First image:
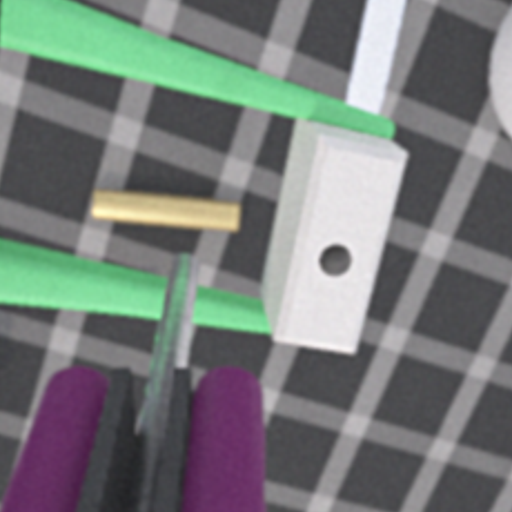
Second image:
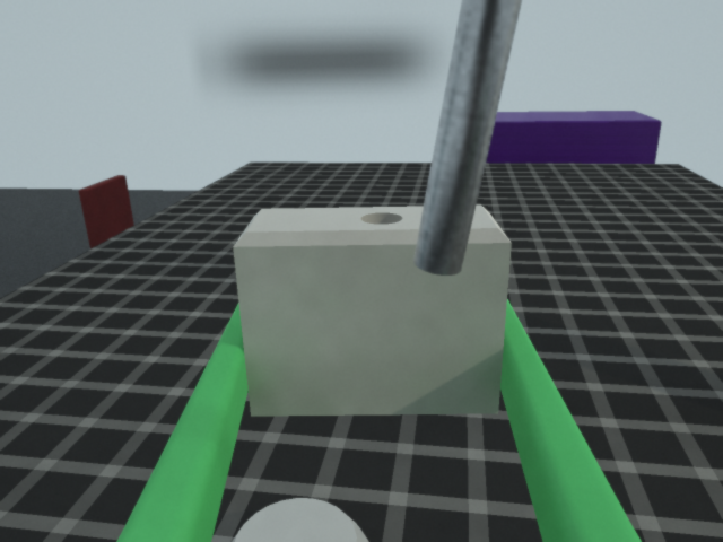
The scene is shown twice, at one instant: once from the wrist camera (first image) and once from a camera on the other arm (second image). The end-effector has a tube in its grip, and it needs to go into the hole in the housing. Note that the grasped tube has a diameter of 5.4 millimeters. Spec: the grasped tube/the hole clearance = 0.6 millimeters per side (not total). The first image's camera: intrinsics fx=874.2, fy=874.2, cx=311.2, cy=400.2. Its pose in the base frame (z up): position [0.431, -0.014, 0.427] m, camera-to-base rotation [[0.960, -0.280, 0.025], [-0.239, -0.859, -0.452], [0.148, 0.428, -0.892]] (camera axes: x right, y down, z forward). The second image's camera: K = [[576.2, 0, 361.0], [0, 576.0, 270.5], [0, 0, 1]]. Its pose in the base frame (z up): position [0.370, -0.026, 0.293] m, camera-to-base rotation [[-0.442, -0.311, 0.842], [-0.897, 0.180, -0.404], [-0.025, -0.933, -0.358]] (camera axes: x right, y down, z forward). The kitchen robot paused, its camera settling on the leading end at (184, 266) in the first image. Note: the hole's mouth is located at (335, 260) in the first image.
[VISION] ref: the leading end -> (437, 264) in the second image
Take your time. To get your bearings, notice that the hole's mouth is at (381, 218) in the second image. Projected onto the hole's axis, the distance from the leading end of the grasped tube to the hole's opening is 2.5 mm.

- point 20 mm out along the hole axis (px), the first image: (355, 294)
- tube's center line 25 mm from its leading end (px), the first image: (174, 333)
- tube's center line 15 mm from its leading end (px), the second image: (465, 128)
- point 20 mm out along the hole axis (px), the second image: (380, 84)
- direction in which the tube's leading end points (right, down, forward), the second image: [-0.13, 0.90, 0.41]
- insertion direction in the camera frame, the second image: [0.02, 0.93, 0.36]
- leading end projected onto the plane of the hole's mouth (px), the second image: (436, 285)
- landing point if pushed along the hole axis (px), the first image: (184, 262)
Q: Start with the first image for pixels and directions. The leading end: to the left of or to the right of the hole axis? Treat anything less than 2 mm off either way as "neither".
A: left
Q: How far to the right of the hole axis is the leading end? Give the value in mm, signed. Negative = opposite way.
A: -27.1
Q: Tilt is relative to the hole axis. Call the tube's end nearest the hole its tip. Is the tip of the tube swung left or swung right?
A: It's swung right.
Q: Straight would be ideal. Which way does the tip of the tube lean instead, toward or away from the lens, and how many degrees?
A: Toward the lens, 6°
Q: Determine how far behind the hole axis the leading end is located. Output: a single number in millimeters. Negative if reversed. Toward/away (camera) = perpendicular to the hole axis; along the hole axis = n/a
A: -8.7
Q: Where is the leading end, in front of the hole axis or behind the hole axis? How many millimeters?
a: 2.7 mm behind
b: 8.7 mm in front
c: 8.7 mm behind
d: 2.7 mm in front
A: b
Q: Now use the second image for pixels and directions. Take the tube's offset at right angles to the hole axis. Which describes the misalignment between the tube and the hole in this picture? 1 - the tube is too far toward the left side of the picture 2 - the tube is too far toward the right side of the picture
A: 2
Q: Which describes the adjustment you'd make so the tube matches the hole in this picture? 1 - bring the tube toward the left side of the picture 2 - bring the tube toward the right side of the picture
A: 1
